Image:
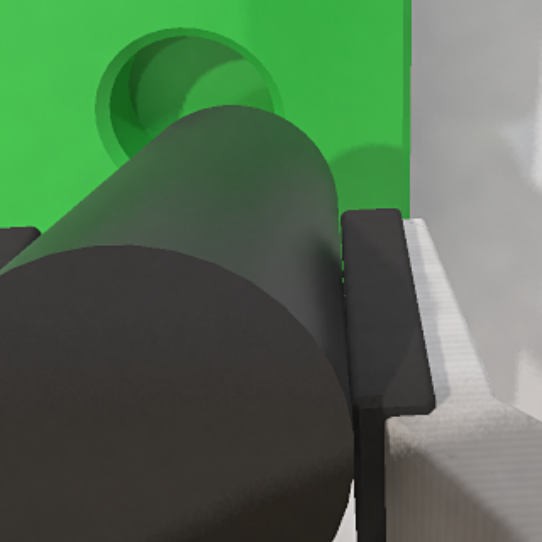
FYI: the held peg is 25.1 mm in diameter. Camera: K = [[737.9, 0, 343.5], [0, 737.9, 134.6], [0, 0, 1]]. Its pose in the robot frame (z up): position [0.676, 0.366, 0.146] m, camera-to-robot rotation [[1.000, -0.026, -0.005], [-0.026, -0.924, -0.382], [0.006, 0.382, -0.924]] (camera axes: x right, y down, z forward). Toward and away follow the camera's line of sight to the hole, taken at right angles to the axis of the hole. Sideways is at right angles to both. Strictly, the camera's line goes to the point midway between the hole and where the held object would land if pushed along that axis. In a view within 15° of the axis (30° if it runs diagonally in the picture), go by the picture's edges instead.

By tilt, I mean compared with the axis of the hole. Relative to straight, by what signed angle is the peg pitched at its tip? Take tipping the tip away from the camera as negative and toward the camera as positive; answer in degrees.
-11°
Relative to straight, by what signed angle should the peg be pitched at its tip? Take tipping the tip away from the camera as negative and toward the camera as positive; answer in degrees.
+11°
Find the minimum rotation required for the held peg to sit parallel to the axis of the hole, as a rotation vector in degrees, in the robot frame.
[12, -2, 0]
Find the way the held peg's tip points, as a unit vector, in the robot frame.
[-0.03, -0.20, -0.98]
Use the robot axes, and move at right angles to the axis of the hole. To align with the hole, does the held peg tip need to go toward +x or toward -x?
-x
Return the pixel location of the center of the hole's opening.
x=190, y=120
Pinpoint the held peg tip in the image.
x=234, y=207
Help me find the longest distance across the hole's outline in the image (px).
170
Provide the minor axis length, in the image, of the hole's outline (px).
152
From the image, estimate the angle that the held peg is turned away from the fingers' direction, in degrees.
16
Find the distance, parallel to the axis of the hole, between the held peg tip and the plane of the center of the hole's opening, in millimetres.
25.7 mm
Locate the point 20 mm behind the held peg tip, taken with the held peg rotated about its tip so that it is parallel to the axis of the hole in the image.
x=207, y=305
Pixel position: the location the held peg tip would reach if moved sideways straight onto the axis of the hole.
x=150, y=197
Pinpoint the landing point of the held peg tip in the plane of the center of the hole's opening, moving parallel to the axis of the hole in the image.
x=256, y=128
